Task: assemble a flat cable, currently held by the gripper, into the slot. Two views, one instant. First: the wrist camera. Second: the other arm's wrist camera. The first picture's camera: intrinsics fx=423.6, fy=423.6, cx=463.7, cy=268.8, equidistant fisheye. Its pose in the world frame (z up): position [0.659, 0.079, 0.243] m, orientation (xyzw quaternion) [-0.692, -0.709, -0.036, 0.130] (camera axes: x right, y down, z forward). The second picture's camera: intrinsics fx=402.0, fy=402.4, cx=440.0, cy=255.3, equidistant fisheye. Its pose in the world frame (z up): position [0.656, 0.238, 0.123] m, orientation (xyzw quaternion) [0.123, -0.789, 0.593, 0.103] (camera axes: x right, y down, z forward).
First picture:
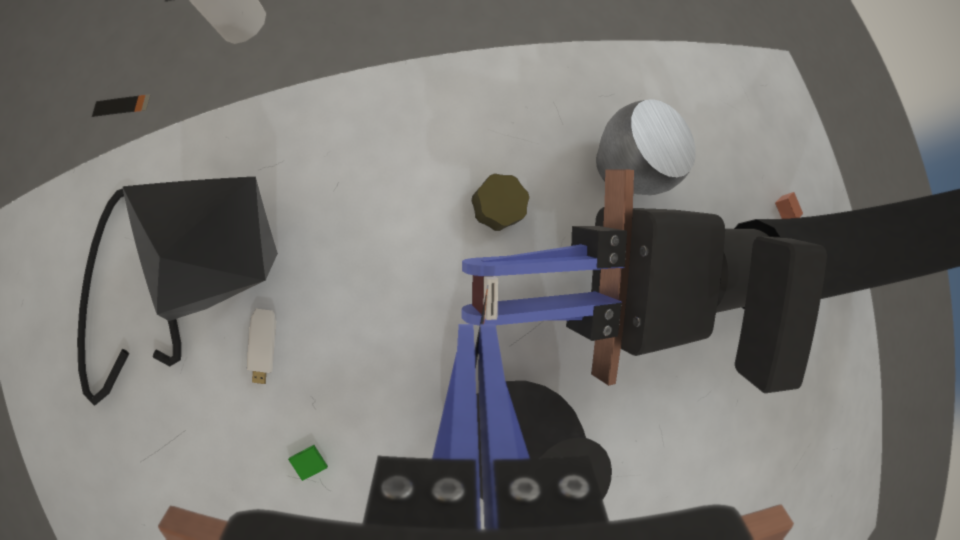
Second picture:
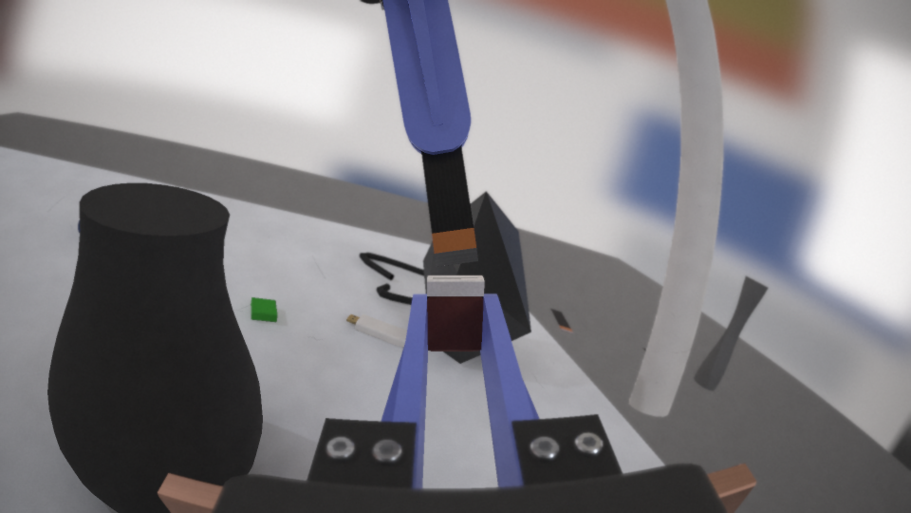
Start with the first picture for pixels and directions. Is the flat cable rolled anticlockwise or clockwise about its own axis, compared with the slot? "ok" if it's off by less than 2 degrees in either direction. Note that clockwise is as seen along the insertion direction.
Clockwise
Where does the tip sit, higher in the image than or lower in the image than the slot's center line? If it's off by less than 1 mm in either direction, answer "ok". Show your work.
Tip at [486, 300], slot at [492, 299]
Gap along the axis ≈ 3.0 mm
Pushed straight in, it lands at [484, 298]
Its miss has a component of 1.6 px toward the top of the picture
Scale that way ≈ 2.5 px/mm
Offset = 1.6 / 2.5 = 0.6 mm
=> ok
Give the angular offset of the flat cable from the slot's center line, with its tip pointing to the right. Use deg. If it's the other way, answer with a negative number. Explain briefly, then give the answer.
Tip at [486, 300]
30 mm back along its center line: [479, 337]
If it were straight, that would be at [513, 324]
The difference has a component of 32.2 px to the left
At about 3.04 px/mm, that's 32.2 / 3.04 = 10.6 mm
Its tail end leans asin(10.6 / 30) = 21° that way, so its tip points to the right
=> 21
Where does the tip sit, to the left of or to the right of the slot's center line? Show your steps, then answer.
Tip at [486, 300], slot at [492, 299]
Gap along the axis ≈ 3.0 mm
Pushed straight in, it lands at [484, 298]
Its miss has a component of 8.7 px to the left
Scale that way ≈ 2.48 px/mm
Offset = 8.7 / 2.48 = 3.5 mm
=> Left
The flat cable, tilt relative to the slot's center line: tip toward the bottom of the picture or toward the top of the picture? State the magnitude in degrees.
Up, 7 degrees
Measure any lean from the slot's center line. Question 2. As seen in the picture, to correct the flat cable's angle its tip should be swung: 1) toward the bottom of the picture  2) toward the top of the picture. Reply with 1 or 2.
1
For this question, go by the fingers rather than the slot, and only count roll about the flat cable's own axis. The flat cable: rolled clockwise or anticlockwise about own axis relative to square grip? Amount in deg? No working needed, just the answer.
Clockwise, 3 degrees
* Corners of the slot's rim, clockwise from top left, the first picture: [491, 283], [494, 283], [493, 315], [491, 316]
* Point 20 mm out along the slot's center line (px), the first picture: [510, 314]
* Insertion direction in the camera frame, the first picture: [-0.24, -0.18, 0.95]
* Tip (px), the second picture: [457, 264]
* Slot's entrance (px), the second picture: [455, 277]
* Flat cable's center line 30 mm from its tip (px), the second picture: [443, 166]
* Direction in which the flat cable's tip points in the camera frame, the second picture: [0.13, 0.99, -0.07]
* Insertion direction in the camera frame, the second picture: [0.00, 0.96, 0.29]
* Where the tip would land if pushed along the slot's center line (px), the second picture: [457, 273]
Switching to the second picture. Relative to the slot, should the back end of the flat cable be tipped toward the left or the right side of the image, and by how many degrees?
Toward the right side, 8 degrees
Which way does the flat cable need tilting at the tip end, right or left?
Left
